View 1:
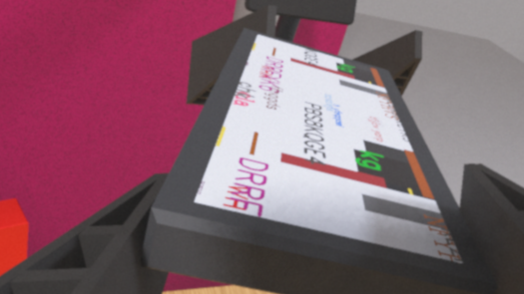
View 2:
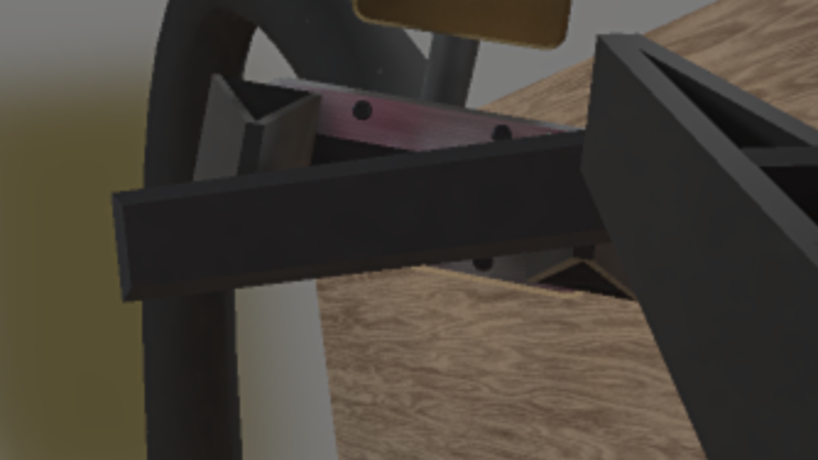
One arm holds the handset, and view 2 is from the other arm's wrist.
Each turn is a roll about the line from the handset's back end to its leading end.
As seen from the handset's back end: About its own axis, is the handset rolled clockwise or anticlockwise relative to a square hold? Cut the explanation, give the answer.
Clockwise

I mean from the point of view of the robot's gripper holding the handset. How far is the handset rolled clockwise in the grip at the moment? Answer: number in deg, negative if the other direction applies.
+18
